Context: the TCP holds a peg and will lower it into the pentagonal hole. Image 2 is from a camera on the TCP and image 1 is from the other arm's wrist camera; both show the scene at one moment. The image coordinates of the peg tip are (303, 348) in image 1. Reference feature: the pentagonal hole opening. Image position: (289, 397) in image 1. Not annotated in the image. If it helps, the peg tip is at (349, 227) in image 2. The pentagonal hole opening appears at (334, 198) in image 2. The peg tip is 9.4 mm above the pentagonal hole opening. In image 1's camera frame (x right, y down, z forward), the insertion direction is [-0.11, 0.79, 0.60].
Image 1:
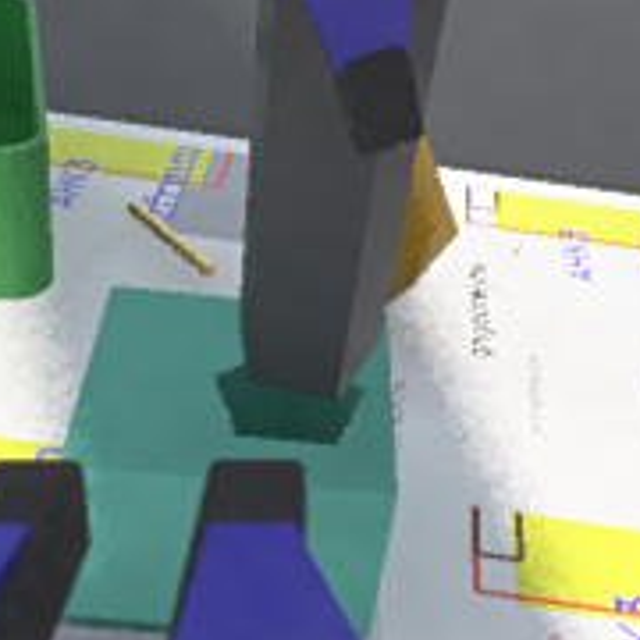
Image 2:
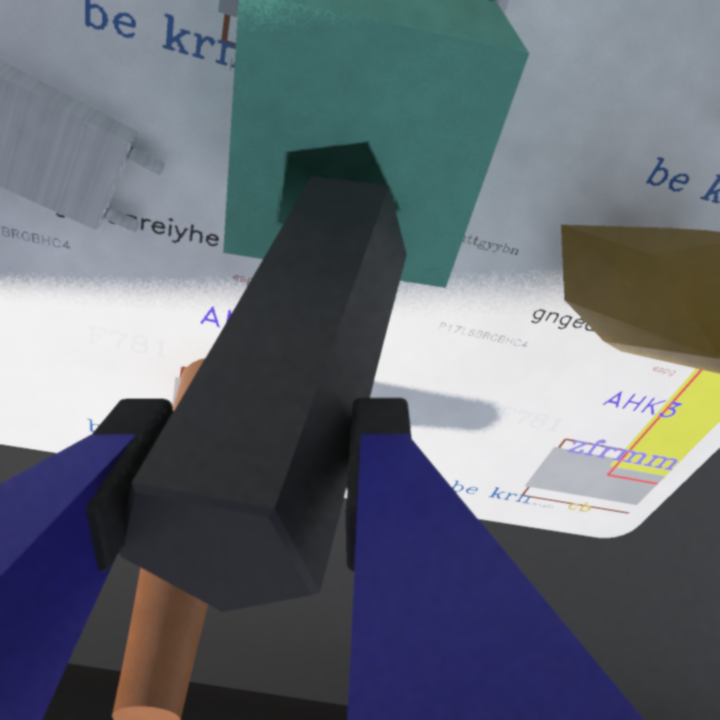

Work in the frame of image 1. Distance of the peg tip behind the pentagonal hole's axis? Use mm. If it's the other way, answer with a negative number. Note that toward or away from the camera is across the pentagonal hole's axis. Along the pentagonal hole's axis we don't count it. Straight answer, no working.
+4.0

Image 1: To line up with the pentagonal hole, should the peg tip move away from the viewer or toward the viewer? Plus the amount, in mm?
Toward, 4.0 mm

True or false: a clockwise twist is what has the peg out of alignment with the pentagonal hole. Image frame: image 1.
True

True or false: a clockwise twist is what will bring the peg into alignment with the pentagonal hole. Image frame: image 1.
False

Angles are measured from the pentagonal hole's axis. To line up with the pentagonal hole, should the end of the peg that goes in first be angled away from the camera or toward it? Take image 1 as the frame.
toward

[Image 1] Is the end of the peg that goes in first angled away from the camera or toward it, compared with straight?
away
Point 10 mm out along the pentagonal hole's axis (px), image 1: (293, 357)
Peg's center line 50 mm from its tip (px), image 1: (329, 143)
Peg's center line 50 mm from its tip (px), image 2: (293, 361)
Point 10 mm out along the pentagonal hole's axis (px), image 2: (334, 219)
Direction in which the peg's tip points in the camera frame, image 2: [0.19, -0.63, 0.75]
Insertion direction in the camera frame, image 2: [-0.01, -0.68, 0.73]
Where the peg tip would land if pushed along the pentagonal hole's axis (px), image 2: (349, 208)
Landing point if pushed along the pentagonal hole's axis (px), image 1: (299, 386)

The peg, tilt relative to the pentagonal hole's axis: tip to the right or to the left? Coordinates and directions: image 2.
Right

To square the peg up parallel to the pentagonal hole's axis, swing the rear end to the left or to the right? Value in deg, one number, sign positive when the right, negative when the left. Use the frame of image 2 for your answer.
+11

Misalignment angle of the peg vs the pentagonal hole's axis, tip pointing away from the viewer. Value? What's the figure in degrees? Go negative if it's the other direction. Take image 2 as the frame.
+2

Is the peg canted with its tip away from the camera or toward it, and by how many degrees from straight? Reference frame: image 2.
Tip away from the camera, 2°
